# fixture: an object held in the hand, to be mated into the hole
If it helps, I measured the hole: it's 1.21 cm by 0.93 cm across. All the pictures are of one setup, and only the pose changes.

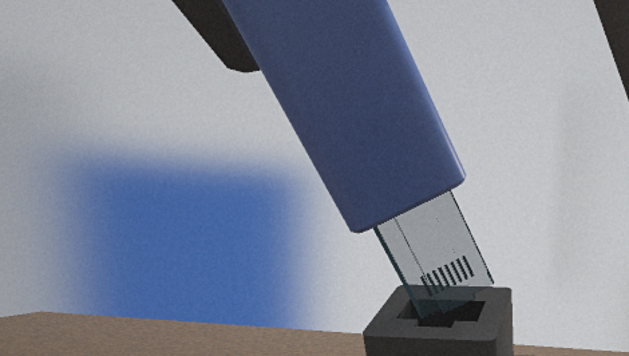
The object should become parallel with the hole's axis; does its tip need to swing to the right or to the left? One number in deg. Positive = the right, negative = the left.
-21
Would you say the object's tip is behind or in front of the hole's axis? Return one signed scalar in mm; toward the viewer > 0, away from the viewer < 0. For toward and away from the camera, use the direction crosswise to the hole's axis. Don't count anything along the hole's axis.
1
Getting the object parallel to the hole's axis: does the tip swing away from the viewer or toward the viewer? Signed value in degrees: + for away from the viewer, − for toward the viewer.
5
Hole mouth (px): [442, 309]

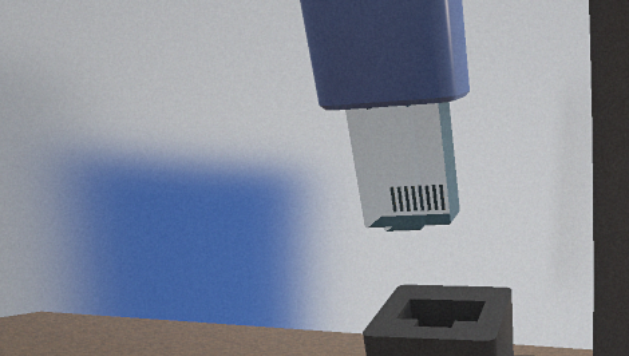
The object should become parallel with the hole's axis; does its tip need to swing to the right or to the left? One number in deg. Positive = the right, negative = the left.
-2
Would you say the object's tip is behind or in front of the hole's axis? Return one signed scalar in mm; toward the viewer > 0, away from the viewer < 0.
2
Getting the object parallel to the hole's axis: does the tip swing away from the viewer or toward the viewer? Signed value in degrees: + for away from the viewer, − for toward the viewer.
3
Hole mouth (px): [442, 309]

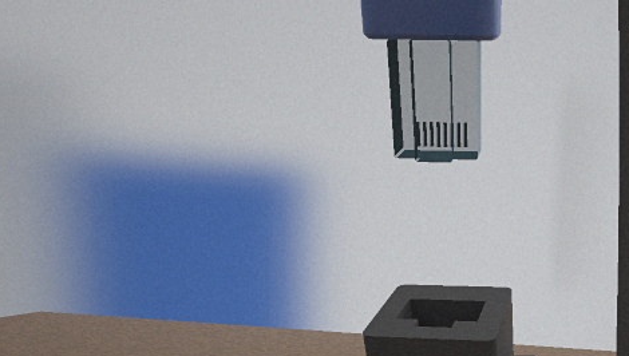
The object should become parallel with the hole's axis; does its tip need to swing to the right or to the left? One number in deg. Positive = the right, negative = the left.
3
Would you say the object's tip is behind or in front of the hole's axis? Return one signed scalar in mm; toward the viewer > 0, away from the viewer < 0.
-6
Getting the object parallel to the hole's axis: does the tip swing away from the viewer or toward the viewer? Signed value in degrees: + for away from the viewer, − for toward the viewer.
-1
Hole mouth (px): [442, 309]

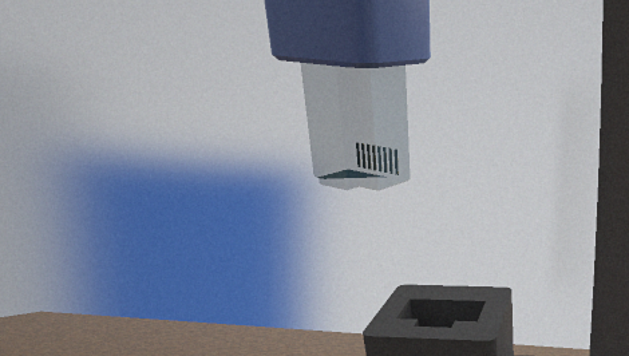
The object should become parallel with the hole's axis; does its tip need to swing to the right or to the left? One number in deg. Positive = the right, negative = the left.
3
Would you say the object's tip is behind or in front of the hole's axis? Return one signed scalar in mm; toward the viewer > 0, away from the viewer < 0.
-3
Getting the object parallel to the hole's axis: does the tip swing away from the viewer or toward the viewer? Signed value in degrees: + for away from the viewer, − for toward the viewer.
-2
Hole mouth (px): [442, 309]

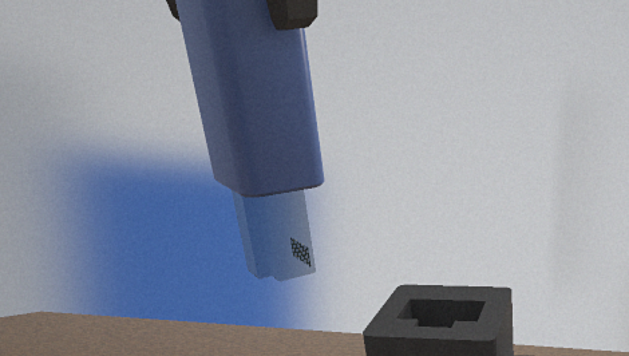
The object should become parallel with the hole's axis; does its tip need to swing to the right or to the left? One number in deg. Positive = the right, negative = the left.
2
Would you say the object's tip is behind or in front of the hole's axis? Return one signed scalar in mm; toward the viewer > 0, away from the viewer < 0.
-25
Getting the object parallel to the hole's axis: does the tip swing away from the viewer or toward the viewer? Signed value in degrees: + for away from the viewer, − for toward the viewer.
-1
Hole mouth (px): [442, 309]

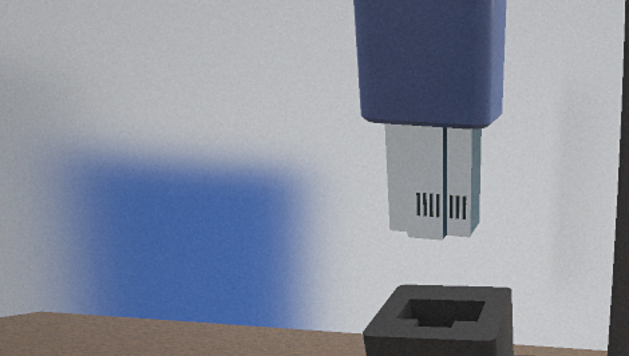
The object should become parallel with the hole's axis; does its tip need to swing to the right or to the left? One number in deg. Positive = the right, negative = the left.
4
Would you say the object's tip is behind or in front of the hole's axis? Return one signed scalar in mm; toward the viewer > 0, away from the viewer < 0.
-3
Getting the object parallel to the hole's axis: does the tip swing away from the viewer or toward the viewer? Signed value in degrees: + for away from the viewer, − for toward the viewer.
-1
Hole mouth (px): [442, 309]

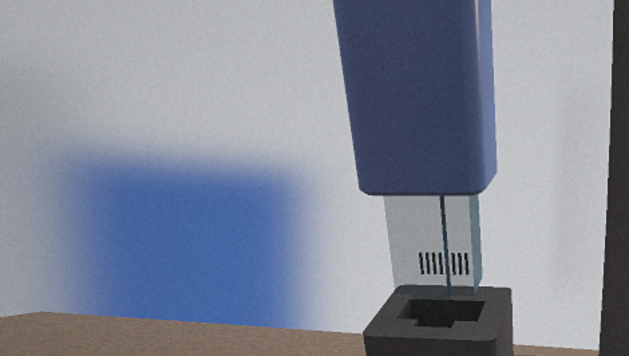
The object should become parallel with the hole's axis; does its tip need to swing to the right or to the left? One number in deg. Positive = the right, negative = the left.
0
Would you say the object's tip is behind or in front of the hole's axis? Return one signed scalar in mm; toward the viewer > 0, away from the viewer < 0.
0
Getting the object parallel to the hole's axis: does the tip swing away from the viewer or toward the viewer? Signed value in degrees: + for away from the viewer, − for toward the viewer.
0
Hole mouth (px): [442, 309]

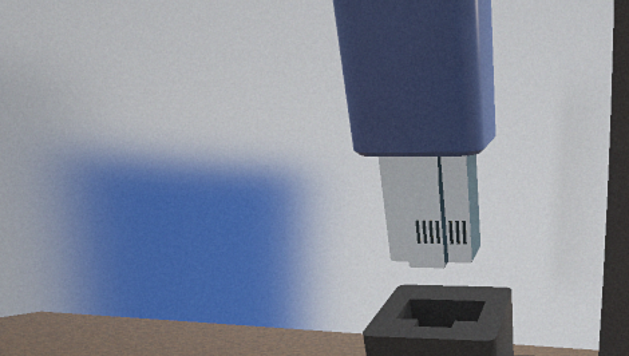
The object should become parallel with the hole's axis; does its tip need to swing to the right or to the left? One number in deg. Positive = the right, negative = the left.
0
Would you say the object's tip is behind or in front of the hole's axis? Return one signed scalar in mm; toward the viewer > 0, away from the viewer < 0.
0
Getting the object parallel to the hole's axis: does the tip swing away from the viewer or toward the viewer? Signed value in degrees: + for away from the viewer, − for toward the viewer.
0
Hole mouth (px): [442, 309]
